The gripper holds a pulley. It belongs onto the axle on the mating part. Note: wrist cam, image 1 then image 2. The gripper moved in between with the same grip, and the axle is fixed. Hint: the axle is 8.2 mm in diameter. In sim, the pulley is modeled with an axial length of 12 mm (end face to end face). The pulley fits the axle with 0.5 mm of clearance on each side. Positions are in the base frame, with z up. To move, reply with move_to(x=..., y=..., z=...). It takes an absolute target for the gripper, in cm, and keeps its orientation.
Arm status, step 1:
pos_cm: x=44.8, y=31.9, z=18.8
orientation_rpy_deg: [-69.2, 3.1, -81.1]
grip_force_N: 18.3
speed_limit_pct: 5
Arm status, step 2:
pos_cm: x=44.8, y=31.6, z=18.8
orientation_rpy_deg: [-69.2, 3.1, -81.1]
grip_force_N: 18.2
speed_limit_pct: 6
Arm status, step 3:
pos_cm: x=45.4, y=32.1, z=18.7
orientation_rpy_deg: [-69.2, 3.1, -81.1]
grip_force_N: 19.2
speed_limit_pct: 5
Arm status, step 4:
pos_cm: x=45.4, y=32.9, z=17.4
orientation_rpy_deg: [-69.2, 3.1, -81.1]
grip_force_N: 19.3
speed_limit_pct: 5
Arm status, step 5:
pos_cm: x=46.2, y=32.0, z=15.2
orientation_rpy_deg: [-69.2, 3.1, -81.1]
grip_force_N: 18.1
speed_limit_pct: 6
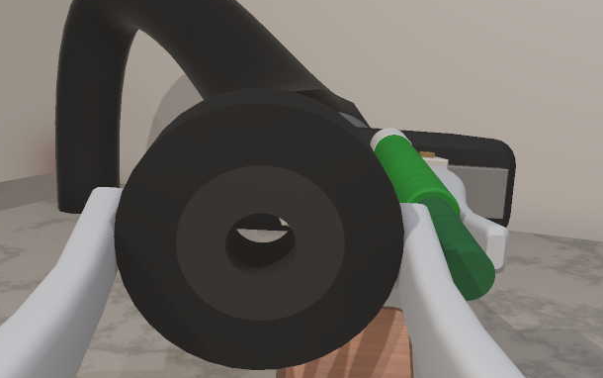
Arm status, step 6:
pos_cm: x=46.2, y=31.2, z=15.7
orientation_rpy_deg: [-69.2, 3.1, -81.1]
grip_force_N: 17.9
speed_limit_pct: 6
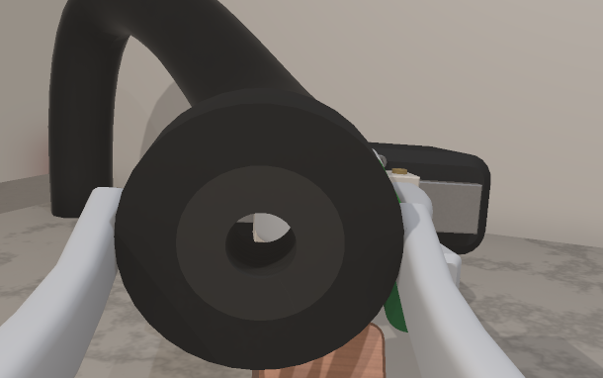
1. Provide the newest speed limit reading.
6%
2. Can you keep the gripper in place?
move_to(x=46.2, y=31.2, z=15.7)
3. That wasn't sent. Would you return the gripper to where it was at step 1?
move_to(x=44.8, y=31.9, z=18.8)
